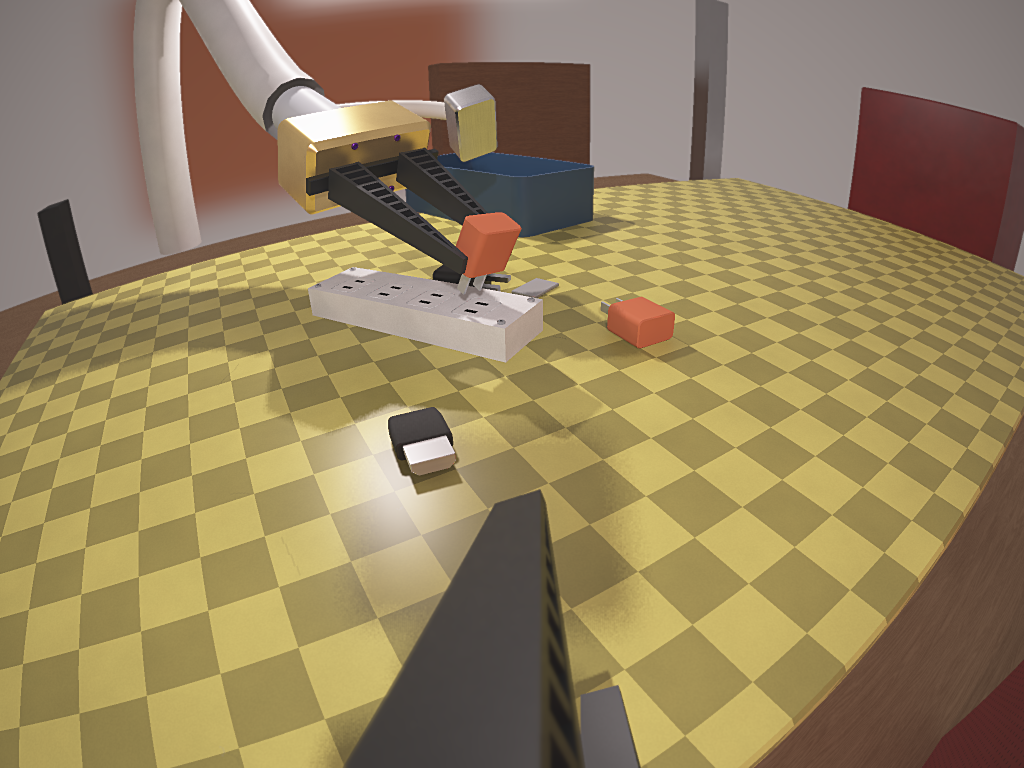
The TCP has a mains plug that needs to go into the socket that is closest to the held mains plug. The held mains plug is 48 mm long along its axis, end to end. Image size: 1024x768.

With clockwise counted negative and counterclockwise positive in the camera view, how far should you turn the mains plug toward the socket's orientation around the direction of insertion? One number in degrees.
+16°
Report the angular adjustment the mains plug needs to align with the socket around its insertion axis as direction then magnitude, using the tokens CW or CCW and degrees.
CCW 16
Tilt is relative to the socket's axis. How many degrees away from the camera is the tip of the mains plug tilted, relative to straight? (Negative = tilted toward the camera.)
14°
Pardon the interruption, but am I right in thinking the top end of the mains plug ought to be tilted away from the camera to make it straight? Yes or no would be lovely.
Yes
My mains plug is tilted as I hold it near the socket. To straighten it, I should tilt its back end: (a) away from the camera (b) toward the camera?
a
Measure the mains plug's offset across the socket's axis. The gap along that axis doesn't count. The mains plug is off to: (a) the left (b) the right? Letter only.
a
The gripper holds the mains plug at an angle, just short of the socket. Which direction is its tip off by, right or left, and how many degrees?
Left, 20 degrees
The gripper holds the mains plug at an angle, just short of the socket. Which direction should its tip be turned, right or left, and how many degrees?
Right, 20 degrees
